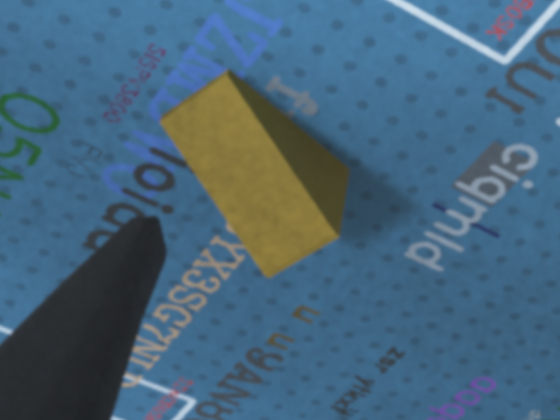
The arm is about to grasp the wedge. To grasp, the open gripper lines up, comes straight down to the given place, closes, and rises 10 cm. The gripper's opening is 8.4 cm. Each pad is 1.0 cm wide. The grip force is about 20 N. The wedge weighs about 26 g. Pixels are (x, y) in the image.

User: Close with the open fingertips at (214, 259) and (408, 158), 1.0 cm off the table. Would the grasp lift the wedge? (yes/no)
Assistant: yes
